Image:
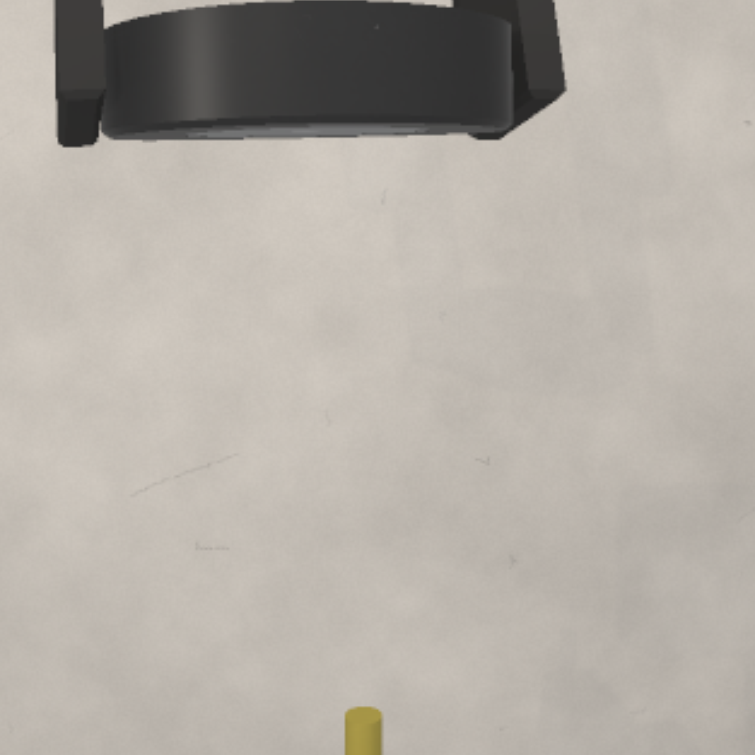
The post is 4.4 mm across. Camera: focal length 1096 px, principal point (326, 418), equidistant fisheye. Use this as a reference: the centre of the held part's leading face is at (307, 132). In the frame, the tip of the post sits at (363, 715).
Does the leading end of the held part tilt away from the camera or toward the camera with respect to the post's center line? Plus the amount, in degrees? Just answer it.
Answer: Toward, 0.4°
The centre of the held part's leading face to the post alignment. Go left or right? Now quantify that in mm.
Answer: Right, 5.7 mm
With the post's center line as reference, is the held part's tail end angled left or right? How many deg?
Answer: Left, 0.2°
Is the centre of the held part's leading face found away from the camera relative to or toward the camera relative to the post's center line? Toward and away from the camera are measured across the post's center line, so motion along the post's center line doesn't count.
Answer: Away
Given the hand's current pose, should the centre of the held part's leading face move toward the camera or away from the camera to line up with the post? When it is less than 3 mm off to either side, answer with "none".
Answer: Toward
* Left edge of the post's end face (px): (344, 715)
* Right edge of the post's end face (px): (382, 714)
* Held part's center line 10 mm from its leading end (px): (305, 51)
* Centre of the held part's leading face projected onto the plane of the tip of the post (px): (317, 643)
